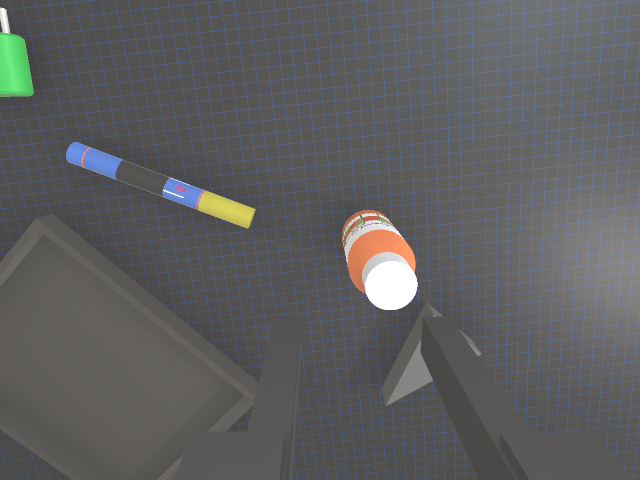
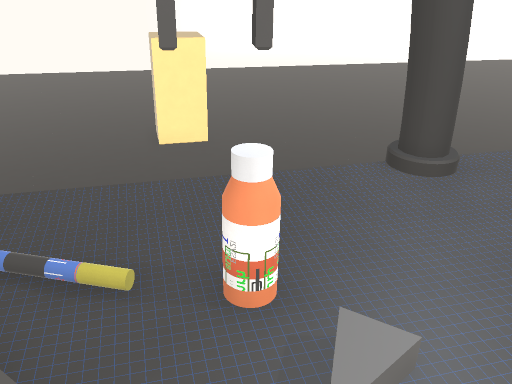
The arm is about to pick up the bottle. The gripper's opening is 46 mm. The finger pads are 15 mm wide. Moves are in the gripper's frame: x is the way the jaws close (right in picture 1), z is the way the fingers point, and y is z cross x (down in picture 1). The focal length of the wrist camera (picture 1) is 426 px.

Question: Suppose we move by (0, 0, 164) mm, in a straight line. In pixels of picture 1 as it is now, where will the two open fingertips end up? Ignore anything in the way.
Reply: (310, 233) and (370, 233)

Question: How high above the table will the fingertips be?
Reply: 15 mm

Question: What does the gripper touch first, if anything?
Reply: The bottle
